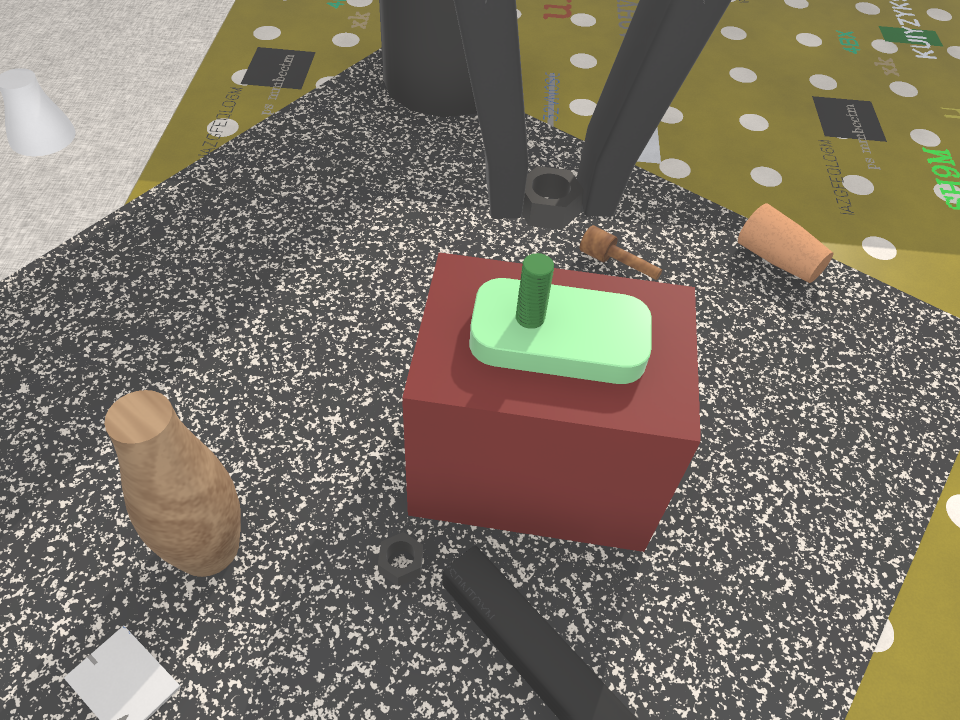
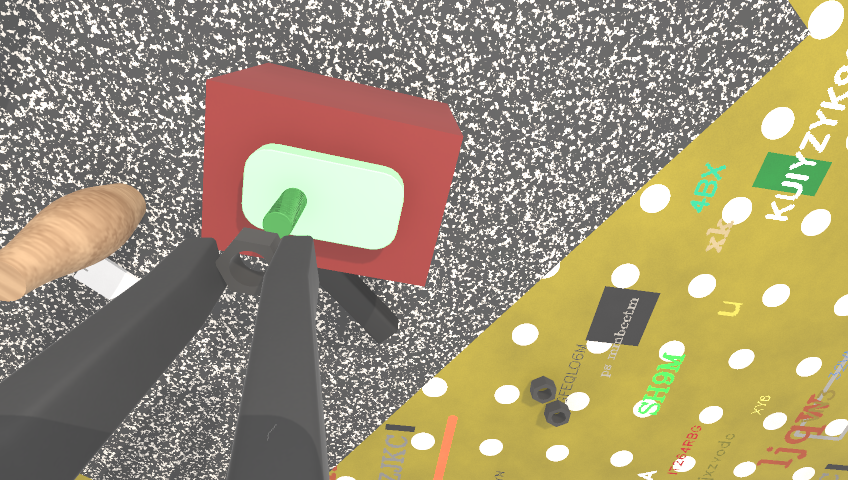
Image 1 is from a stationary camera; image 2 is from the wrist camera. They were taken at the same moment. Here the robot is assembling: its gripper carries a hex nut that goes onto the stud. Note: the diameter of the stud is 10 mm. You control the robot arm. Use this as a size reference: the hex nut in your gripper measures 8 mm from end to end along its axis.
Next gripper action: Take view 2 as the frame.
It's lined up and straight, so push it straight on.
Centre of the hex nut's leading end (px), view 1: x=547, y=210
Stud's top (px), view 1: x=538, y=263
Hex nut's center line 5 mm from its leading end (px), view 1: x=549, y=196
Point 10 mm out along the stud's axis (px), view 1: x=542, y=239
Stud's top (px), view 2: x=277, y=225
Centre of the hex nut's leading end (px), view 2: x=259, y=254
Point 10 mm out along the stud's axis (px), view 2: x=268, y=238
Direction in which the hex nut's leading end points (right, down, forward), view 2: [-0.04, -0.42, 0.91]
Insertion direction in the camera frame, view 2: [-0.04, -0.42, 0.91]
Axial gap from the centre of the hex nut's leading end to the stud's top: 21.2 mm
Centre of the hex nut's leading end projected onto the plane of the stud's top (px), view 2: x=277, y=225
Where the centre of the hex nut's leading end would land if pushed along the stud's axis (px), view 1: x=539, y=263
